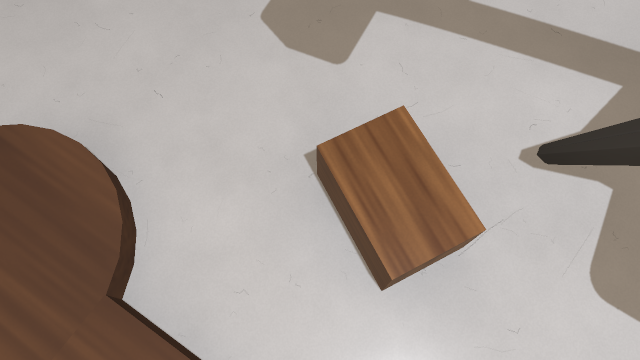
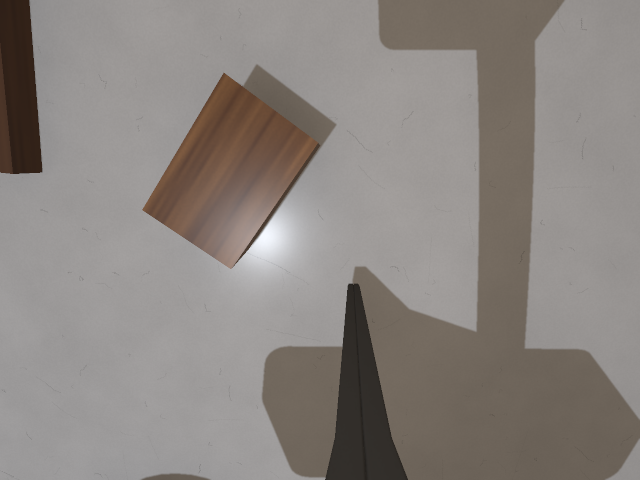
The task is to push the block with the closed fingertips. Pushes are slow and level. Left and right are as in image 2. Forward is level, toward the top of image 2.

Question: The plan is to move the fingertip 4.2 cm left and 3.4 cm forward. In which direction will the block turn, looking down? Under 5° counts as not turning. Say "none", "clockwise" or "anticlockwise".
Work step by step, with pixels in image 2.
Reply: The push goes from (352, 287) to (246, 204).
In image 2, it goes mostly left.
The center of mass is at (238, 175).
The push's line passes below the center of mass.
Pushing left, below the center of mass, turns it clockwise.
Answer: clockwise

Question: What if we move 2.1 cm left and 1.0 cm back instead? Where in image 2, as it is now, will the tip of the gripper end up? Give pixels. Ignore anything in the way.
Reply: (301, 311)

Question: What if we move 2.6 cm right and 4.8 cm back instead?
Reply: (410, 391)

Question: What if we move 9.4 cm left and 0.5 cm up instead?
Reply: (119, 290)

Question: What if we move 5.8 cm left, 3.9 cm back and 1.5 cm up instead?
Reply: (206, 392)
